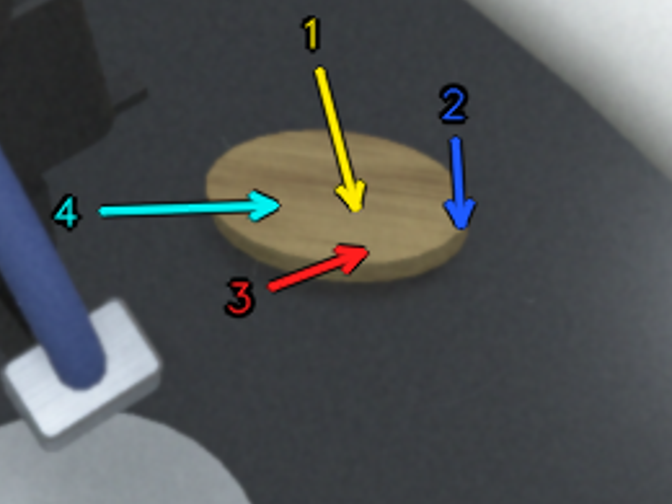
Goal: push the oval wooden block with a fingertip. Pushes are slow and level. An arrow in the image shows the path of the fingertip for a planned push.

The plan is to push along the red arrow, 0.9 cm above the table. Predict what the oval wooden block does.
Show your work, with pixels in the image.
The push goes from (272, 286) to (361, 252).
In the image, it goes mostly right.
The center of mass is at (337, 204).
The push's line passes below the center of mass.
Pushing right, below the center of mass, turns it counterclockwise.
Answer: It slides, and turns counterclockwise by about 25° (seen from above).
